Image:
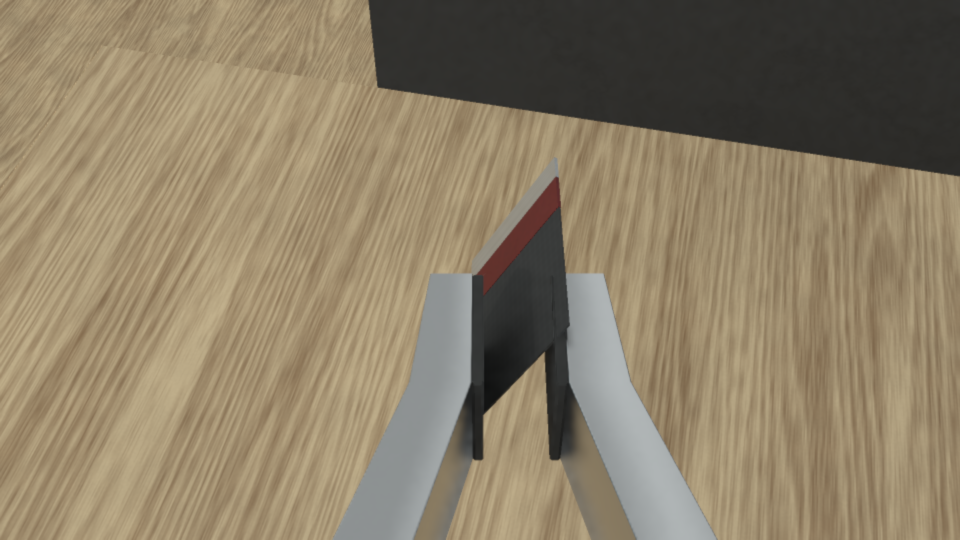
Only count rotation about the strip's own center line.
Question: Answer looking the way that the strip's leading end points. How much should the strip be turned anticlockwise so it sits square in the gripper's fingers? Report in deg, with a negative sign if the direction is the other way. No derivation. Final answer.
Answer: 28

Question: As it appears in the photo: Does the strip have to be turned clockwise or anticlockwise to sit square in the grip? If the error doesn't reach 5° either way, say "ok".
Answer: Anticlockwise

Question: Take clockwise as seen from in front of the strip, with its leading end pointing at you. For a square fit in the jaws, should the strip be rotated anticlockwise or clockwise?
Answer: Clockwise
